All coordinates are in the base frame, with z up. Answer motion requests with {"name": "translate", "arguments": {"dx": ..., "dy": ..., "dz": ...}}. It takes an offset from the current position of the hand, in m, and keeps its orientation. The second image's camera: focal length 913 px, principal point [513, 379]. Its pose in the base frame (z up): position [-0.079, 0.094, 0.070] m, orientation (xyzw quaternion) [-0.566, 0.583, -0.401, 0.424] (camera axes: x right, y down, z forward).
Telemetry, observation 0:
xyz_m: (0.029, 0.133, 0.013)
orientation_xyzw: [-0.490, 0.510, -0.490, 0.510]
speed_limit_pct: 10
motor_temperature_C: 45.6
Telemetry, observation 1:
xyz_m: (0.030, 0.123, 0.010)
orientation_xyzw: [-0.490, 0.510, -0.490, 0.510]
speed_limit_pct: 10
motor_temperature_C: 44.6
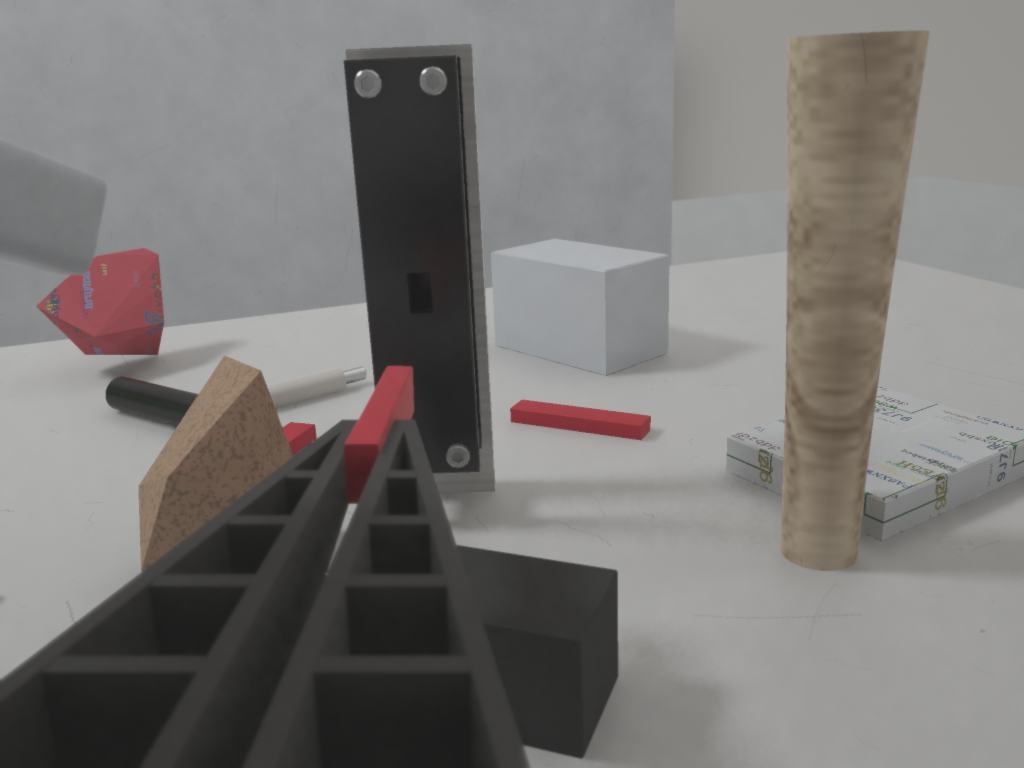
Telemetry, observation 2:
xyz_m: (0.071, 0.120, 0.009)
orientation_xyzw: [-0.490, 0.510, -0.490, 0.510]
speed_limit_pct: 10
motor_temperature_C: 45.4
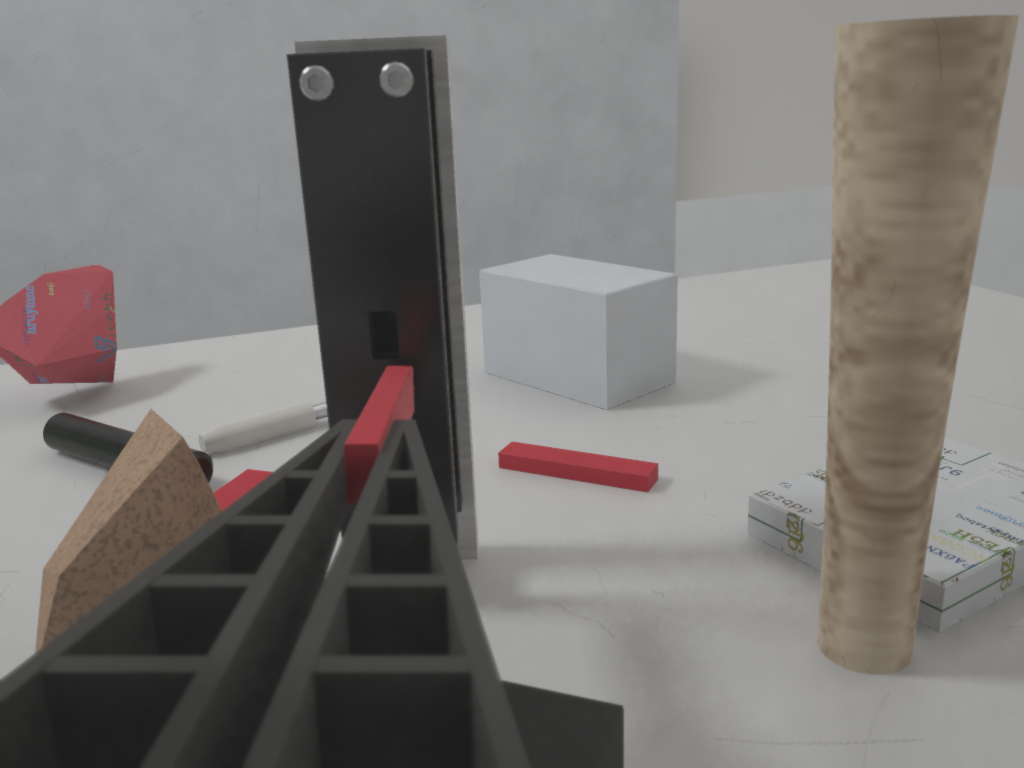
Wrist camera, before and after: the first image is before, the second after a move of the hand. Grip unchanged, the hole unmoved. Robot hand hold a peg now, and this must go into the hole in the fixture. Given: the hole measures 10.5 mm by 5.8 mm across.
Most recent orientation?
[-0.490, 0.510, -0.490, 0.510]
